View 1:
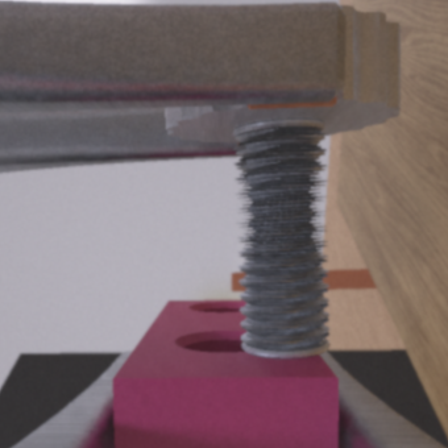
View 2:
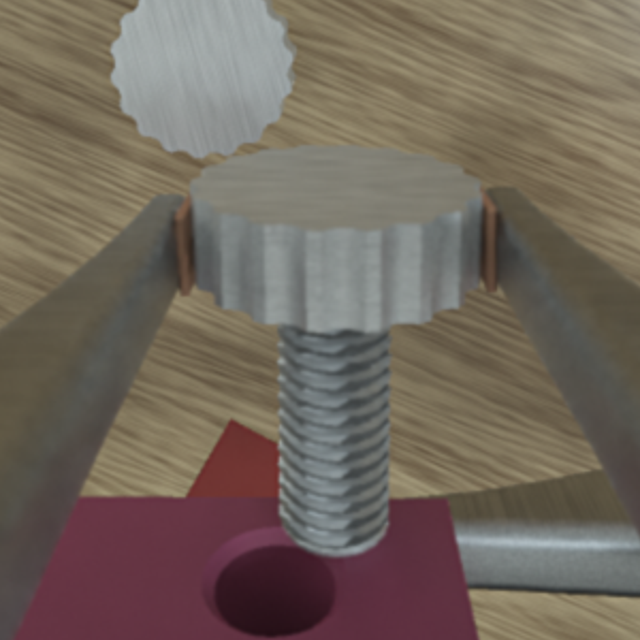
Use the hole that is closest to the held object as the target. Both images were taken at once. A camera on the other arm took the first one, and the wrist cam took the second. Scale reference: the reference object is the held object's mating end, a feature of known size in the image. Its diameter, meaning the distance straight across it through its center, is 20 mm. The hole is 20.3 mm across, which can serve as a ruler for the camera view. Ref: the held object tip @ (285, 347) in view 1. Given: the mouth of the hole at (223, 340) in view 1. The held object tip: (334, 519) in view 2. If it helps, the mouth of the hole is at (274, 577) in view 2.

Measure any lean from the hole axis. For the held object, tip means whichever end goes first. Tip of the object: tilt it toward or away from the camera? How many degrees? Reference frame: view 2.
Toward, 2°
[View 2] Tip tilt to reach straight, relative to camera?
2° toward the camera.
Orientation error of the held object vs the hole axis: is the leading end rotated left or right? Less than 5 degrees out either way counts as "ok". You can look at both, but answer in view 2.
ok
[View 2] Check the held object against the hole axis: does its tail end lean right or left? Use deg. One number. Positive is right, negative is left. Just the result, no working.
1
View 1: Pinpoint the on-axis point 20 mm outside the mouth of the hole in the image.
(222, 259)
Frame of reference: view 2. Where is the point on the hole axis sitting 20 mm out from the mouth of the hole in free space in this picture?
(270, 466)
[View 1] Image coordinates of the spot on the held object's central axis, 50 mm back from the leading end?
(278, 118)
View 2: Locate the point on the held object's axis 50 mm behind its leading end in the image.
(334, 257)
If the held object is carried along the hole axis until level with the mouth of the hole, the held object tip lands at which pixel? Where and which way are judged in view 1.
(285, 349)
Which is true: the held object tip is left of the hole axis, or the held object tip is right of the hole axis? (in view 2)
Right
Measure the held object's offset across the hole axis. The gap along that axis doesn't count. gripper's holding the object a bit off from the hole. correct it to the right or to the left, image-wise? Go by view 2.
to the left
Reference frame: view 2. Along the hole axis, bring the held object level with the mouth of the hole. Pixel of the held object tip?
(334, 521)
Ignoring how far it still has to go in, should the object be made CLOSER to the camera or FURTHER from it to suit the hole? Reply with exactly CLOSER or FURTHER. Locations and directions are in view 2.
CLOSER
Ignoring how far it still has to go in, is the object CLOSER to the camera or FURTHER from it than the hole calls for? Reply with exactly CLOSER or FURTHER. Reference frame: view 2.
FURTHER
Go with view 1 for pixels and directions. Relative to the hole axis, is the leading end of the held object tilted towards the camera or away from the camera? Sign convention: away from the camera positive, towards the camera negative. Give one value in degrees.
1
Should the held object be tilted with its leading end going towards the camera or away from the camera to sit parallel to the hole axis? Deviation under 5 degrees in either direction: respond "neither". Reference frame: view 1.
neither
